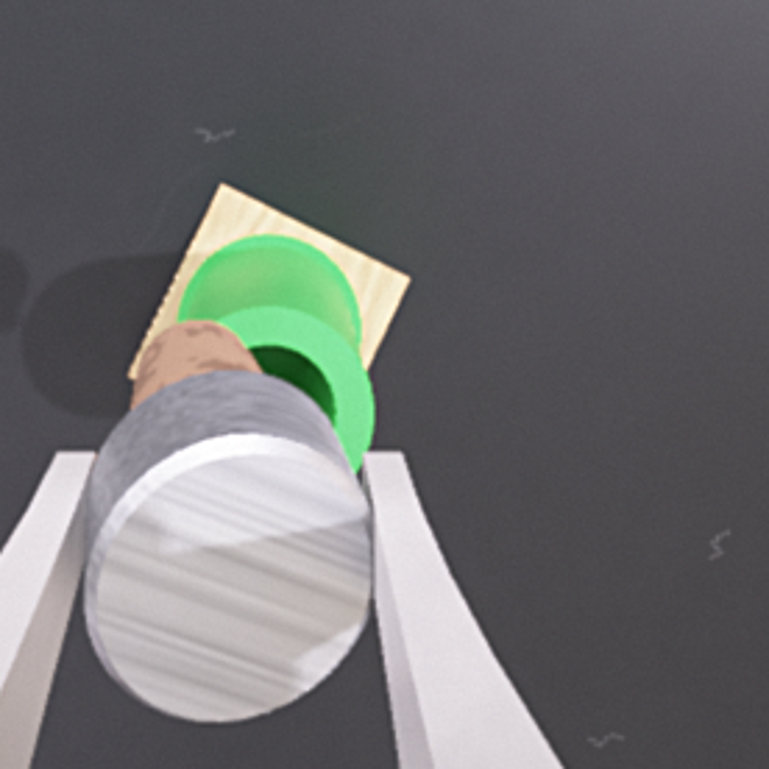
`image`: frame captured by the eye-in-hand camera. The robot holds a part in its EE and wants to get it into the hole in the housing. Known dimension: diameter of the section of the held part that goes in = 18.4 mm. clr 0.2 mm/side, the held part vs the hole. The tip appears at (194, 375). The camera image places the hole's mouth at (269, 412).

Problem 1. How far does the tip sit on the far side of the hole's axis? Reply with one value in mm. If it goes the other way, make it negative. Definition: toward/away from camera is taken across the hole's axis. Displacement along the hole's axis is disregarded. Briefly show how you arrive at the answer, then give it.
Tip at (194, 375), hole at (269, 412)
Gap along the axis ≈ 17.9 mm
Pushed straight in, it lands at (204, 328)
Its miss has a component of 78.1 px closer to the camera
Scale that way ≈ 7.33 px/mm
Offset = 78.1 / 7.33 = 10.7 mm
So: -10.7

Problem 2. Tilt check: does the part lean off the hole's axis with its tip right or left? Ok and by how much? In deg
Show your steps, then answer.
Tip at (194, 375)
30 mm back along its center line: (228, 541)
If it were straight, that would be at (168, 499)
The difference has a component of 63.0 px right
At about 10.98 px/mm, that's 63.0 / 10.98 = 5.7 mm
Its tail end leans asin(5.7 / 30) = 11° that way, so its tip points left
So: 11 degrees left

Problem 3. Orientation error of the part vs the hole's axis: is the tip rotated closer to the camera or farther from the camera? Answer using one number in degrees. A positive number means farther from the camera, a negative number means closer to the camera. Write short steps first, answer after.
If it were straight, the part would be seen about 20° from end-on
It's seen about 28° from end-on
Its tail end leans 28 - 20 = 8° farther from the camera, so its tip points closer to the camera
So: -8

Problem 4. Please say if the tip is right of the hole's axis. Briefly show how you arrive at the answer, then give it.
Tip at (194, 375), hole at (269, 412)
Gap along the axis ≈ 17.9 mm
Pushed straight in, it lands at (204, 328)
Its miss has a component of 72.7 px left
Scale that way ≈ 7.13 px/mm
Offset = 72.7 / 7.13 = 10.2 mm
So: No
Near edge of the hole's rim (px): (275, 344)
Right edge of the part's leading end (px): (250, 375)
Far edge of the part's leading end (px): (188, 431)
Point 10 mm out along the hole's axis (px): (269, 444)
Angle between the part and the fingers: 11 degrees
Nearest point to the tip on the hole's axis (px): (269, 473)
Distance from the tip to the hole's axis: 14.7 mm
